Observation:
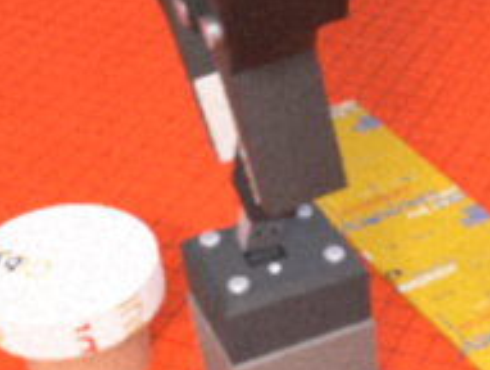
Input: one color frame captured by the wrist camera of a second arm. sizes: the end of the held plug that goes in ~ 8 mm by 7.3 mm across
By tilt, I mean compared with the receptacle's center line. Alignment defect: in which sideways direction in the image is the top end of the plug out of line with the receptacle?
Right
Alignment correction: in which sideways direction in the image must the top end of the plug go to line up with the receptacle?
Left
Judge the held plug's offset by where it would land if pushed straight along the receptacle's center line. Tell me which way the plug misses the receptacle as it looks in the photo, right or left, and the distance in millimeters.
Left, 1 millimeter
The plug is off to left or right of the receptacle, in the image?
Left
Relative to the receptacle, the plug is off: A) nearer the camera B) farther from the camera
B
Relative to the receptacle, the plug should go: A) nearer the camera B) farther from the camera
A
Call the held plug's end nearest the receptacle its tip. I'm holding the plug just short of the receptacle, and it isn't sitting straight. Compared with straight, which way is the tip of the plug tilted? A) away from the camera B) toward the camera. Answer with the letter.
A
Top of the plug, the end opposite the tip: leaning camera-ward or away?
Camera-ward
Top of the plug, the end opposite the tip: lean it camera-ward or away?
Away
